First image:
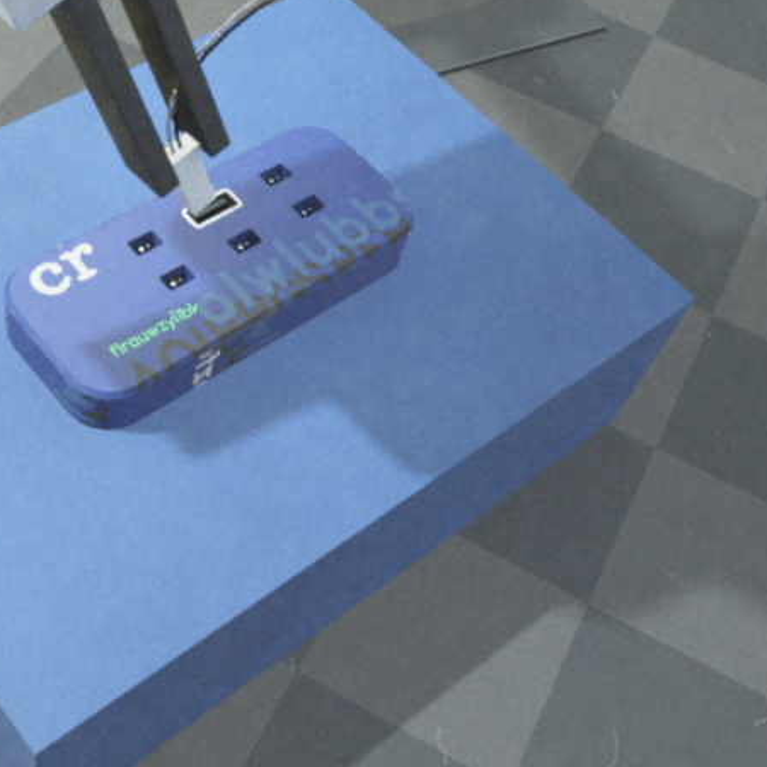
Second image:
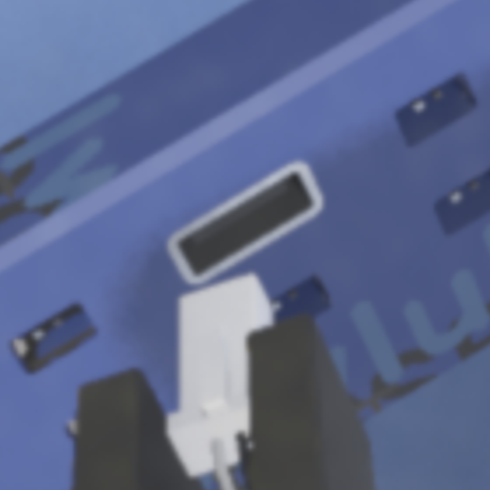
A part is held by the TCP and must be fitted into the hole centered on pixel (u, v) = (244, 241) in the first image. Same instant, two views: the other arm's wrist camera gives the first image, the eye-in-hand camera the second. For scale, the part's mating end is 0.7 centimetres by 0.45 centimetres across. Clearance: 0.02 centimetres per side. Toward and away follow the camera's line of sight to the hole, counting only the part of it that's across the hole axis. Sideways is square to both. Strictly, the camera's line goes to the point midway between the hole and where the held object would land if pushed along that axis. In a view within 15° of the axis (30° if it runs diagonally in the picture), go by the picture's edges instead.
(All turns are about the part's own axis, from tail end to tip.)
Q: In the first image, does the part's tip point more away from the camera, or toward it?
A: away

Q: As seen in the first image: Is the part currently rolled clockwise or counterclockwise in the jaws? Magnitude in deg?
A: 0°
